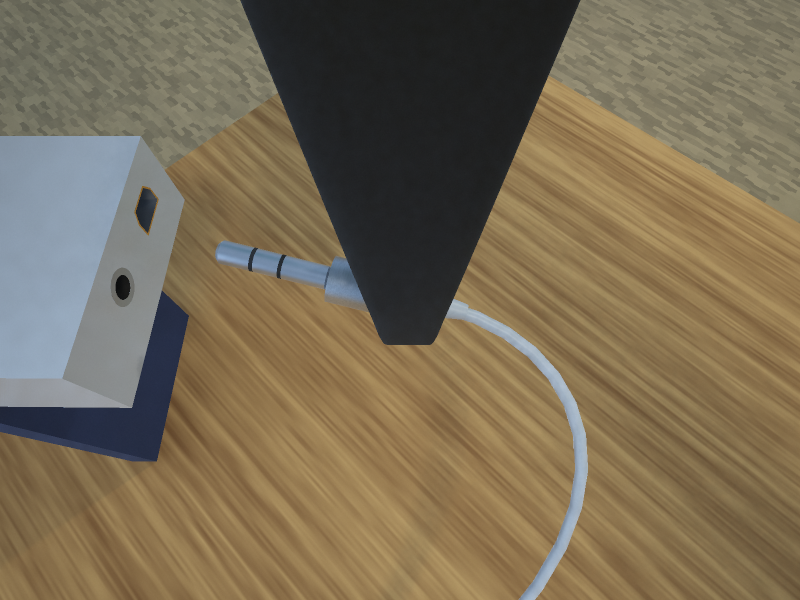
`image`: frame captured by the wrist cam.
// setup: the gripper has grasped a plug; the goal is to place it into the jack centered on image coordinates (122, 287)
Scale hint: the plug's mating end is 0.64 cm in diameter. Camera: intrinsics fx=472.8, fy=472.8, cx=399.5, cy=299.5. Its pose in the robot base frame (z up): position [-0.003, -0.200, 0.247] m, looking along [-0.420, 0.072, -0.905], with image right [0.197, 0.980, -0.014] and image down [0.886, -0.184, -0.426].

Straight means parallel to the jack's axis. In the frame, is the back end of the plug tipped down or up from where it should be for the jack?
down

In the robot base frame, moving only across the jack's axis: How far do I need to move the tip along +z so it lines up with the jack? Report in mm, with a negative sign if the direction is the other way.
-8.4

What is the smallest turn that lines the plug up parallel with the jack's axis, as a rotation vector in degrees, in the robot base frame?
[8, -2, 11]

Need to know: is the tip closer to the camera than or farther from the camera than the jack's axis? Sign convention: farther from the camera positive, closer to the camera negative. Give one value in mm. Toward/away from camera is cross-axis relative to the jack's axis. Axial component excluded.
-4.2

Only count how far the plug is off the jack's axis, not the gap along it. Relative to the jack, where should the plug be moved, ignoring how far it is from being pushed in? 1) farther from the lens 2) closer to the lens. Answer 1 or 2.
1

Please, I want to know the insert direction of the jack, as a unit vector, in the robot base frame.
[-0.21, -0.98, 0.00]

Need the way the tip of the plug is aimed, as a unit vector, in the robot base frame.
[-0.39, -0.91, 0.14]

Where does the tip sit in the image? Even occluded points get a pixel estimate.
[218, 251]

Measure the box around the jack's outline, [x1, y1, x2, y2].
[115, 274, 130, 299]

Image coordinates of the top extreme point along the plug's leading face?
[220, 242]

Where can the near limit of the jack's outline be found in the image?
[115, 287]

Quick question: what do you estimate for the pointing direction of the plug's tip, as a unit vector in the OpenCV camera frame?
[-0.97, -0.24, -0.03]

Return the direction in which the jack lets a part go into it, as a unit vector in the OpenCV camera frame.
[-1.00, 0.00, 0.02]

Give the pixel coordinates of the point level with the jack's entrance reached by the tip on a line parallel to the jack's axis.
[112, 250]

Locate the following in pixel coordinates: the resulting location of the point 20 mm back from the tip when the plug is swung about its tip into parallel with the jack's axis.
[295, 251]
